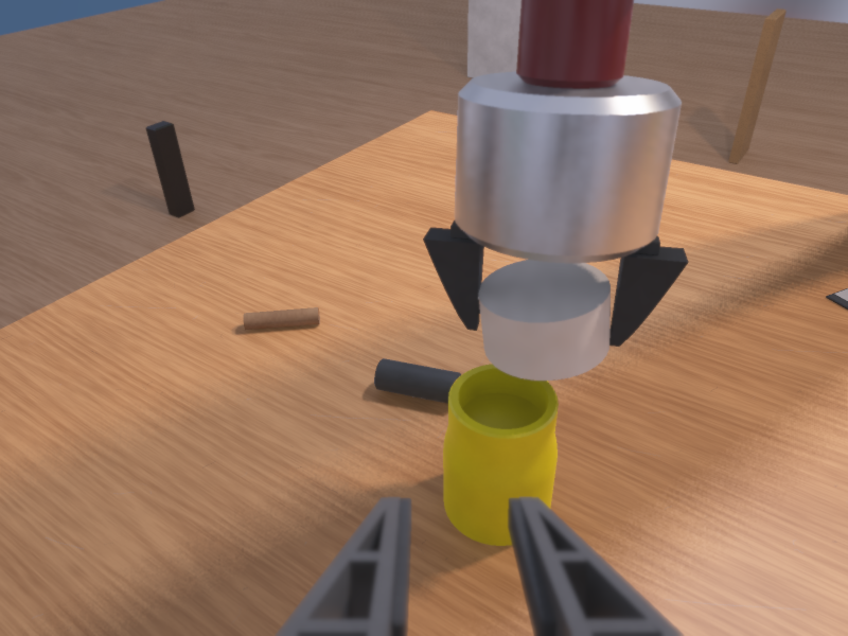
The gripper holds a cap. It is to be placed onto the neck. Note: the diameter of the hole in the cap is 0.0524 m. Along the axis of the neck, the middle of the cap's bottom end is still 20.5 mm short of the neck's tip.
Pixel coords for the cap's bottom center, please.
(545, 343)

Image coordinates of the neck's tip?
(503, 397)

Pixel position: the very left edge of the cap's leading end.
(484, 344)

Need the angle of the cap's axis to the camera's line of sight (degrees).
55.5°

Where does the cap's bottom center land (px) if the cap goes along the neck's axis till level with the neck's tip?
(542, 377)

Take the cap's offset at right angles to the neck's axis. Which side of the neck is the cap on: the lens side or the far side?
the far side

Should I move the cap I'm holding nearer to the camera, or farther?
I should move it nearer.

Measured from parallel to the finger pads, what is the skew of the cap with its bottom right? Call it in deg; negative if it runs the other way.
+7.1
